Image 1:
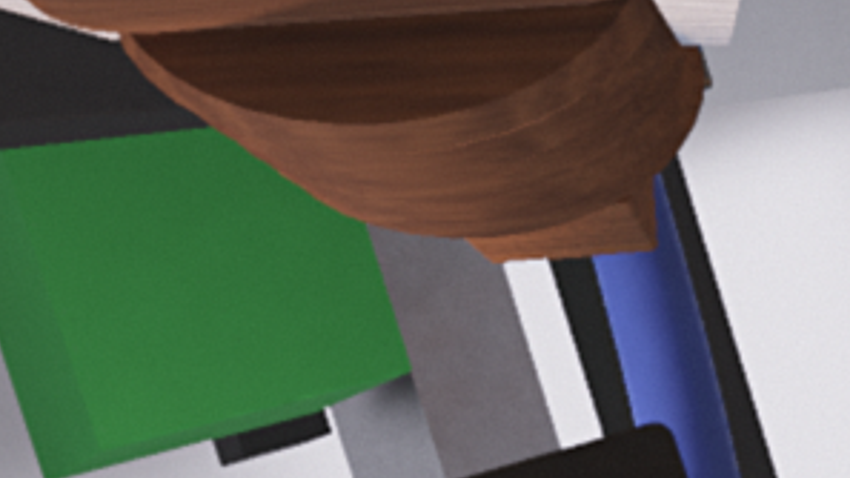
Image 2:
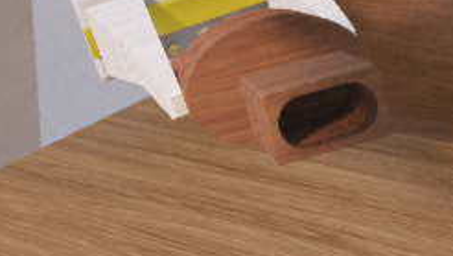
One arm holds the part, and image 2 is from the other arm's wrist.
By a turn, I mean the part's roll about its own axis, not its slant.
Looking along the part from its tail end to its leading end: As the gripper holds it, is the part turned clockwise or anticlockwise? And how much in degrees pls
anticlockwise, 4.8°

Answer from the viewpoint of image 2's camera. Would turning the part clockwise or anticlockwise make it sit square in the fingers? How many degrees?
anticlockwise, 4.8°

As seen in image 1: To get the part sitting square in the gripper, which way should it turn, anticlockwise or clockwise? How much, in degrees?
clockwise, 4.8°

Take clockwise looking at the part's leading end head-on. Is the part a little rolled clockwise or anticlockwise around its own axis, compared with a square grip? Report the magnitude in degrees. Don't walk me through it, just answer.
clockwise, 4.8°
